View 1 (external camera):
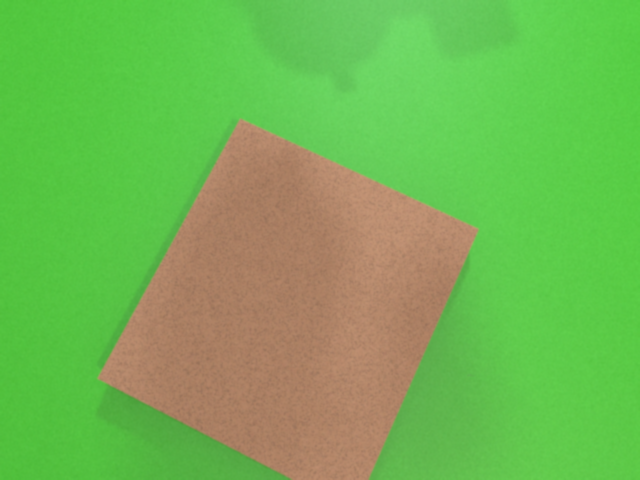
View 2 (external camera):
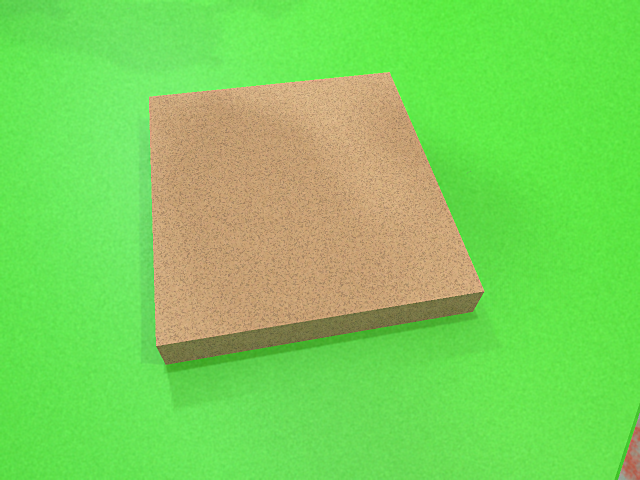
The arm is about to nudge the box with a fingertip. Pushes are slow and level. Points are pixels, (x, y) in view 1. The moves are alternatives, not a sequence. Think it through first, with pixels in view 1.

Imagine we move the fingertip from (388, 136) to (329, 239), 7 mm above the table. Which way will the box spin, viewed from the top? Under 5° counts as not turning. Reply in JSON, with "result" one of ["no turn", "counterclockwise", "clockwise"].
Center of mass: (294, 303)
Looking along the push, its line passes 1 mm right of the center of mass.
That leaves almost no lever to turn it.
Answer: {"result": "no turn"}

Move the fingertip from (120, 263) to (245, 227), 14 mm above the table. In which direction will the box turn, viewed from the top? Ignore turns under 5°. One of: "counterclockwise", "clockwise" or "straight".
Center of mass: (294, 303)
Looking along the push, its line passes 49 mm left of the center of mass.
Pushing on the left turns it clockwise.
Answer: clockwise

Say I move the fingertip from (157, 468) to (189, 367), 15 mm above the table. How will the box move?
Center of mass: (294, 303)
Looking along the push, its line passes 44 mm left of the center of mass.
Pushing on the left turns it clockwise.
Answer: It slides, and turns clockwise by about 10° (seen from above).

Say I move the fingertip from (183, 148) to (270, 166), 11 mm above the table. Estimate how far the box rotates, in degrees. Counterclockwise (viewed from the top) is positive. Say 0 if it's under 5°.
Center of mass: (294, 303)
Looking along the push, its line passes 75 mm left of the center of mass.
Pushing on the left turns it clockwise.
Answer: -16

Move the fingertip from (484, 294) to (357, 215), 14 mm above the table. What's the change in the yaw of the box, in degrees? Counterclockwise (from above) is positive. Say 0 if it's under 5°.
Center of mass: (294, 303)
Looking along the push, its line passes 61 mm right of the center of mass.
Pushing on the right turns it counterclockwise.
Answer: 30

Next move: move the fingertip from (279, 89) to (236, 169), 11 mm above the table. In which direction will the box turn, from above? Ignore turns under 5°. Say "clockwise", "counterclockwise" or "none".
Center of mass: (294, 303)
Looking along the push, its line passes 65 mm right of the center of mass.
Pushing on the right turns it counterclockwise.
Answer: counterclockwise
